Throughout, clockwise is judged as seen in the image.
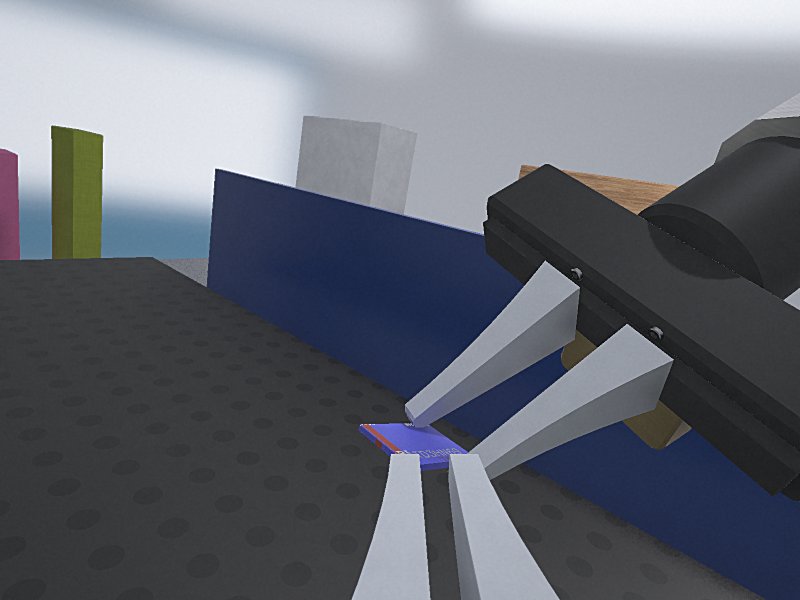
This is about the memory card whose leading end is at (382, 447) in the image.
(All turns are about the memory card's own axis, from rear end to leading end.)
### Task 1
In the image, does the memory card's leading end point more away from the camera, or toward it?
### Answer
toward
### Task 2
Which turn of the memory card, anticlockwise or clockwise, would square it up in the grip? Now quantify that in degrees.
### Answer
19° clockwise
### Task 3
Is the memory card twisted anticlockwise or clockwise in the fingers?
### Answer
anticlockwise
